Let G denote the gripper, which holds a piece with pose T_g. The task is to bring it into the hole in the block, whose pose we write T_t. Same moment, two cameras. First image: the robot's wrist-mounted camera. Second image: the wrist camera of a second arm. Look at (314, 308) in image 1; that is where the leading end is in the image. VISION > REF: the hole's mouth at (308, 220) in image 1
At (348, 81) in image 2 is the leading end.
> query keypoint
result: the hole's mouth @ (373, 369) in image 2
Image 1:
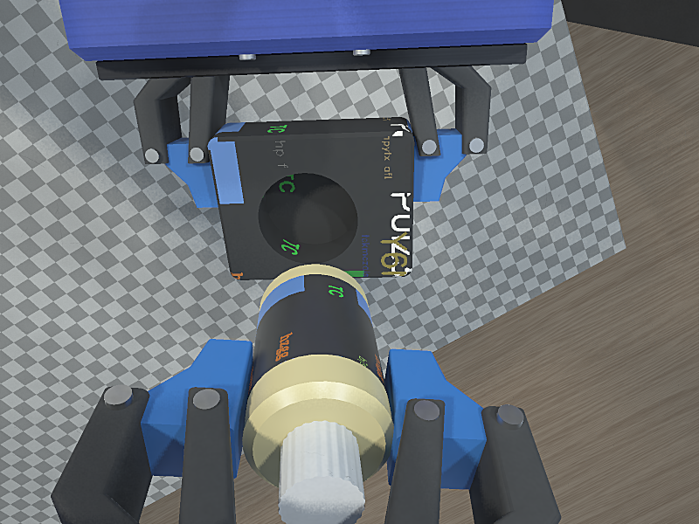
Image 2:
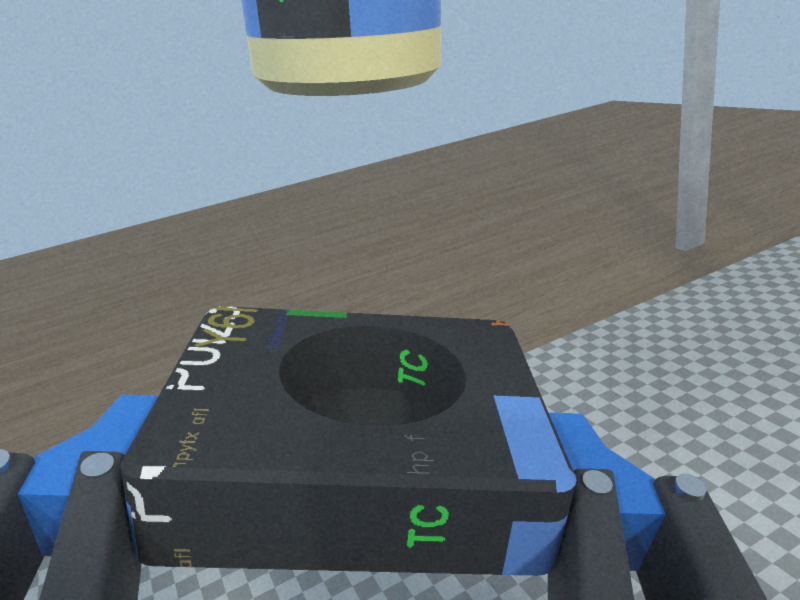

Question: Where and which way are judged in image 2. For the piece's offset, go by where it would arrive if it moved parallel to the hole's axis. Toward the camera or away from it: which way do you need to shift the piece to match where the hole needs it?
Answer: Toward
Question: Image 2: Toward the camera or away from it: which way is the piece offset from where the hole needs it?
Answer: Away
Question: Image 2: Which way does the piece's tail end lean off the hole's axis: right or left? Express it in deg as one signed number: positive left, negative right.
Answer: 6.6
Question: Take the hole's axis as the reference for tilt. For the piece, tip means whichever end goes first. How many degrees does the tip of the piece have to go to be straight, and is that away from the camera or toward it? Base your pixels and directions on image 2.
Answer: 2.7°, toward the camera
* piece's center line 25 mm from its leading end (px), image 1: (316, 368)
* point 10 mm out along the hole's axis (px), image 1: (304, 233)
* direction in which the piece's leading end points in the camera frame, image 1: [-0.08, -0.45, 0.89]
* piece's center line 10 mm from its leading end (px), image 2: (343, 8)
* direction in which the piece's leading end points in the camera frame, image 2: [0.04, 0.88, 0.47]
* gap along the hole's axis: 49 mm
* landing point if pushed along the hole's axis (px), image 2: (338, 360)
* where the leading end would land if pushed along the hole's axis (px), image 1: (327, 226)
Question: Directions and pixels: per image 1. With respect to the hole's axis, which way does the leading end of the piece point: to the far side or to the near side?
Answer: far side
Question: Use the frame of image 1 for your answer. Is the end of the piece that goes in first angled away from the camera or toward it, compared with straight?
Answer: away
